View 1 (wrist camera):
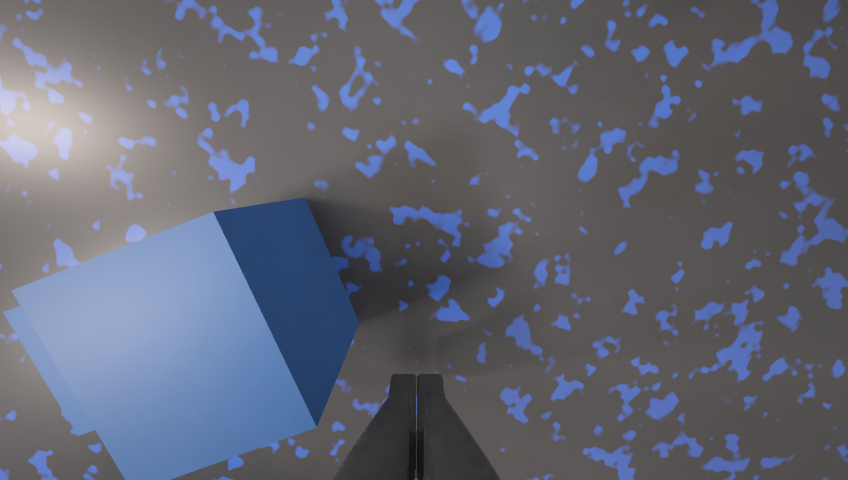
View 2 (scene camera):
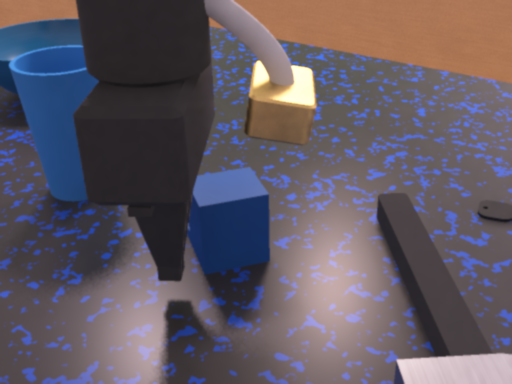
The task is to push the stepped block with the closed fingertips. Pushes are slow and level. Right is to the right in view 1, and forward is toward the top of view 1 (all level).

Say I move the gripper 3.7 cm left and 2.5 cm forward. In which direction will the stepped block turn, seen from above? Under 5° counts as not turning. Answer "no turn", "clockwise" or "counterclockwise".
counterclockwise
